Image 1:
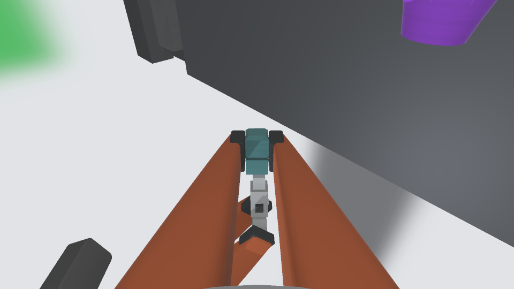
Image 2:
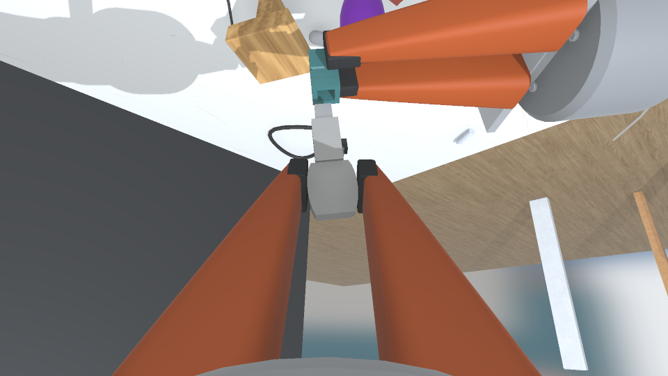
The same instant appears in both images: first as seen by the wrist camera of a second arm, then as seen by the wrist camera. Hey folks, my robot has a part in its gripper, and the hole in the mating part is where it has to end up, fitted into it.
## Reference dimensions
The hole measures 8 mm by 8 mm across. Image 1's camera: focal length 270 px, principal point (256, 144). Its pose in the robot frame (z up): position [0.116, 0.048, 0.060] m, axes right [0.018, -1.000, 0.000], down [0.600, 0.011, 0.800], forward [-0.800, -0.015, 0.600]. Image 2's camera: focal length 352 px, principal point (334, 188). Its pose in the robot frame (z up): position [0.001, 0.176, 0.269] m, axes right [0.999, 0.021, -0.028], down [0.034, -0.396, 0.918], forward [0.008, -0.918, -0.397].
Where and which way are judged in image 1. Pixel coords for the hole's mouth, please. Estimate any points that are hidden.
(256, 168)
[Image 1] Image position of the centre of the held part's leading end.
(258, 174)
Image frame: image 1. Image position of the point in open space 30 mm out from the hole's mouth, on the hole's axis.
(256, 207)
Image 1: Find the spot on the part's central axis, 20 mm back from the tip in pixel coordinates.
(259, 200)
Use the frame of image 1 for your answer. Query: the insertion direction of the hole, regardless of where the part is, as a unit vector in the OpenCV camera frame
[0.00, -0.87, -0.49]
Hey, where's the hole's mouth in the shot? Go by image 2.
(326, 95)
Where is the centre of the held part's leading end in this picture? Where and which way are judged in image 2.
(322, 108)
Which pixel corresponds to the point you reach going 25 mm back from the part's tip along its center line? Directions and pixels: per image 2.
(328, 157)
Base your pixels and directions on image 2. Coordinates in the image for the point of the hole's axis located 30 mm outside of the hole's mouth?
(332, 153)
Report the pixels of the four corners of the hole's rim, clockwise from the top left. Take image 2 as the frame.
(317, 90), (335, 89), (334, 100), (317, 101)
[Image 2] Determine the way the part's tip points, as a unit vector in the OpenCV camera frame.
[-0.11, -0.92, 0.38]
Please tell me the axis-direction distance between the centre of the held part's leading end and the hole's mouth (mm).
5.9
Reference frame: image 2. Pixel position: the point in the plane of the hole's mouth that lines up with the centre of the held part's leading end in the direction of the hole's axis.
(321, 97)
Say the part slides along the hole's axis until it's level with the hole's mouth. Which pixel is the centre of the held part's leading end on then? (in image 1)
(258, 166)
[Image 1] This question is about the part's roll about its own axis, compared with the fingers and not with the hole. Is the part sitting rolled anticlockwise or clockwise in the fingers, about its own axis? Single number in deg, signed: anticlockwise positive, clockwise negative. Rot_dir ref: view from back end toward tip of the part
-1
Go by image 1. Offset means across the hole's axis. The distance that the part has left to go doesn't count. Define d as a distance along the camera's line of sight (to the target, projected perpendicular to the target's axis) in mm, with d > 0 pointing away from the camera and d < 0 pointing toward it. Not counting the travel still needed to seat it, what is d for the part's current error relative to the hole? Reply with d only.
2.2
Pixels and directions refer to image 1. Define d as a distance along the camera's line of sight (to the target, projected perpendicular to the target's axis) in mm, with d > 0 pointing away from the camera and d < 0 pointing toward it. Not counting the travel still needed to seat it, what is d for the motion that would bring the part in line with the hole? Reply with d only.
-2.2
